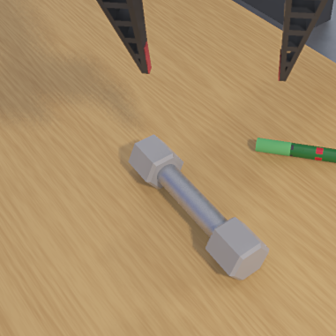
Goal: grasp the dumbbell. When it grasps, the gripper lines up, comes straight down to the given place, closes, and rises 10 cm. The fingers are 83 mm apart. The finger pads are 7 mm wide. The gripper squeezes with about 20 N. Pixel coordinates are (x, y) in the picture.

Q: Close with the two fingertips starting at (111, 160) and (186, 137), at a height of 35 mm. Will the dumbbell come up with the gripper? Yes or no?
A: No
